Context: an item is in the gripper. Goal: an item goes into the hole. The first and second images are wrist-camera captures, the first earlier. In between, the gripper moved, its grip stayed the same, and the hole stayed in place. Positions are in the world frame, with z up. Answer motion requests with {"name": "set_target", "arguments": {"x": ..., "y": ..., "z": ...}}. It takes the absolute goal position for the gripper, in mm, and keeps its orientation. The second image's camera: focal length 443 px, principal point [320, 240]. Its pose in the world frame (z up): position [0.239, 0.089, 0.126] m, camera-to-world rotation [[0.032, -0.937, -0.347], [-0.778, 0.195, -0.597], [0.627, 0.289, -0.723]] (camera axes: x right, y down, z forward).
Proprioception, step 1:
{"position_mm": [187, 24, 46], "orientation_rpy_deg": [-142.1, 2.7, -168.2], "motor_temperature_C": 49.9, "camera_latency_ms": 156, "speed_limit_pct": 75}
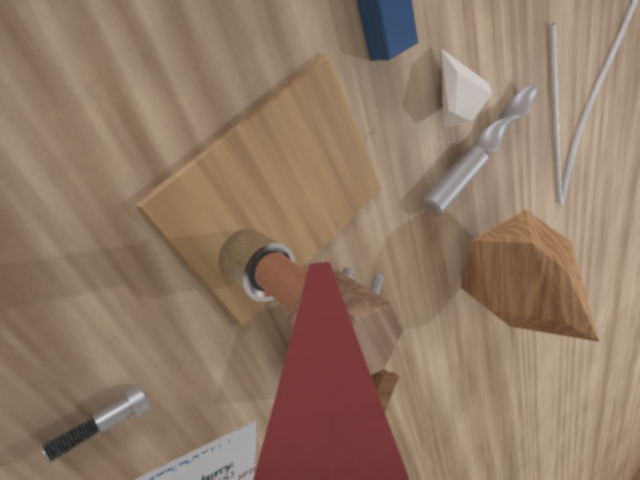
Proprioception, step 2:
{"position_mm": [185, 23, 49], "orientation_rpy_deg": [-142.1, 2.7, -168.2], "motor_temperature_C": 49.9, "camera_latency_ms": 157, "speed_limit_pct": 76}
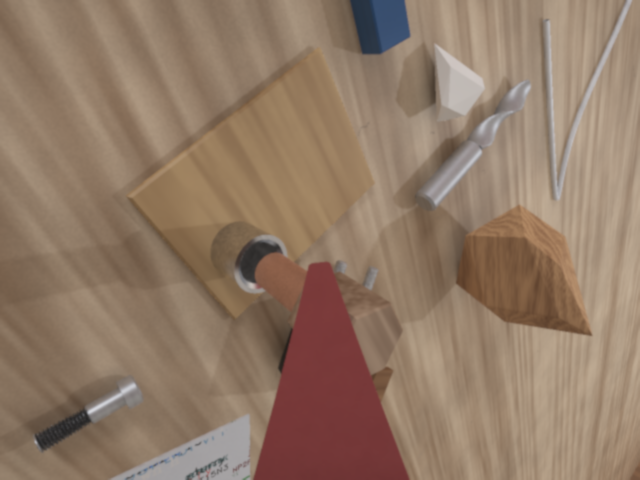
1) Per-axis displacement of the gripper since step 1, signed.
[-2, -1, 3]
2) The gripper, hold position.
{"name": "set_target", "arguments": {"x": 185, "y": 23, "z": 49}}
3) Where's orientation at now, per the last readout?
[-142.1, 2.7, -168.2]
